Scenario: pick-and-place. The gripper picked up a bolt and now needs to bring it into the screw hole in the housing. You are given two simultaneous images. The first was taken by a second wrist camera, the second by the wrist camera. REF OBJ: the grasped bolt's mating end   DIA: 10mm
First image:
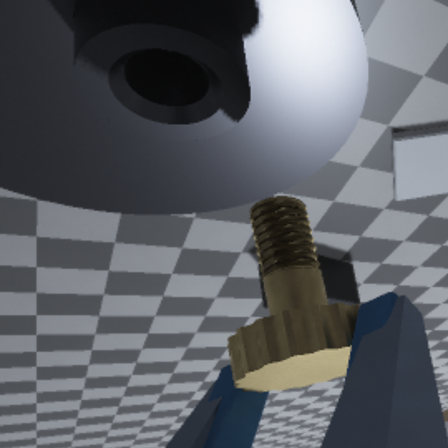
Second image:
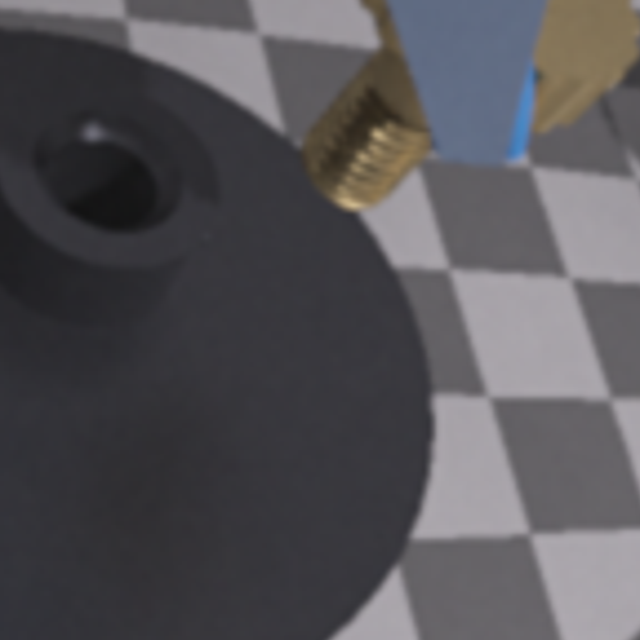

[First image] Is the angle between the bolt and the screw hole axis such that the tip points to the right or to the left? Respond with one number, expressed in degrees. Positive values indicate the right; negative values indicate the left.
-3
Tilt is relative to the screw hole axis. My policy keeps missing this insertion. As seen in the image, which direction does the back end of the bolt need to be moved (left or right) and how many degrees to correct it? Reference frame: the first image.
Left, 3 degrees
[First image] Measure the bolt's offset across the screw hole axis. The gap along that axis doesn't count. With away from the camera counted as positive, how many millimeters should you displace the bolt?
-14 mm
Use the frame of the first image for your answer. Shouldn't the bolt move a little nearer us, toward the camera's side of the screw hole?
Yes
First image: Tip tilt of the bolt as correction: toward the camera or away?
As correction, the tip should be tilted 4° away from the camera.
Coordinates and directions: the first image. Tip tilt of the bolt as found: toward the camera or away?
As found, the tip is tilted 4° toward the camera.
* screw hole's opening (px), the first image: x=169, y=89
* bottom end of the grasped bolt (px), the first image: x=277, y=209
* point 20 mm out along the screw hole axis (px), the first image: x=178, y=199
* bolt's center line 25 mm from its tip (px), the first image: x=306, y=341
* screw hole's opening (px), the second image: x=109, y=170
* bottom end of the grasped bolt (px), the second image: x=344, y=168
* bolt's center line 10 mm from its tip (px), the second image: x=398, y=107
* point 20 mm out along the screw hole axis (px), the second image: x=177, y=34
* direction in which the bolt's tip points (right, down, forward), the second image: [-0.55, 0.38, 0.74]
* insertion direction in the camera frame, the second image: [-0.48, 0.42, 0.77]
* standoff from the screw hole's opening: 13 mm
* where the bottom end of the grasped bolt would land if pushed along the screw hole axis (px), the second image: x=289, y=249
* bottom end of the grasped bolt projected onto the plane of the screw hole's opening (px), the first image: x=268, y=148
